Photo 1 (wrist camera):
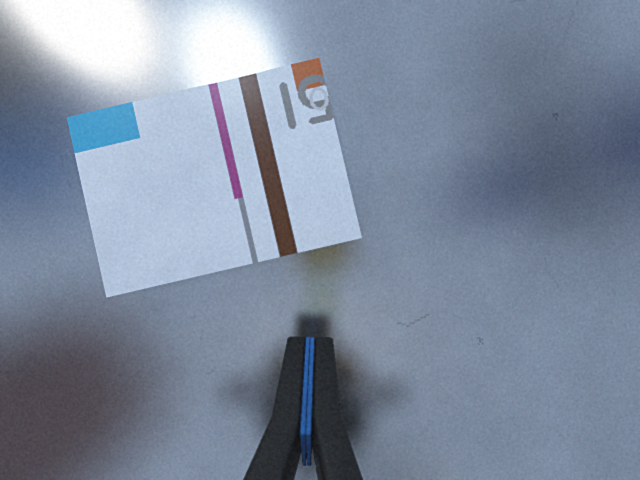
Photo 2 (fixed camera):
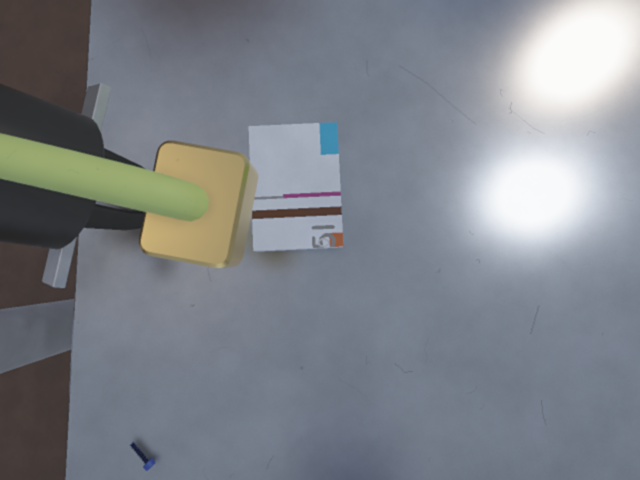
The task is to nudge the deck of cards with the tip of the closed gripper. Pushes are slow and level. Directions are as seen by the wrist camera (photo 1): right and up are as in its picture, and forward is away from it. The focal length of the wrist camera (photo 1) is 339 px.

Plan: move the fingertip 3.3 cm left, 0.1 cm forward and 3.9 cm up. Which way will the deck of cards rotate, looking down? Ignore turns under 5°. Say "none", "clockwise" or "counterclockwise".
clockwise
